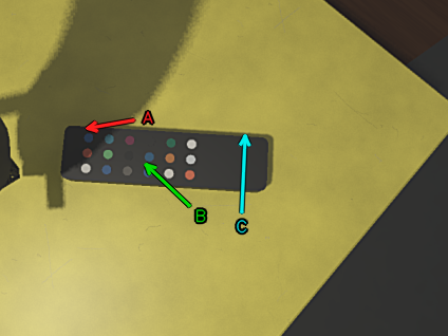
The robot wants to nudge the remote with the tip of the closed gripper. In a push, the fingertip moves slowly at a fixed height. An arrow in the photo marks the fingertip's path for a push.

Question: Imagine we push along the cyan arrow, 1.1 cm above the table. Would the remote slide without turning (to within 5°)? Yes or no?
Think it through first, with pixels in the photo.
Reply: The push goes from (241, 212) to (245, 136).
In the photo, it goes mostly up.
The center of mass is at (165, 159).
The push's line passes right of the center of mass.
Pushing up, right of the center of mass, turns it counterclockwise.
Answer: No
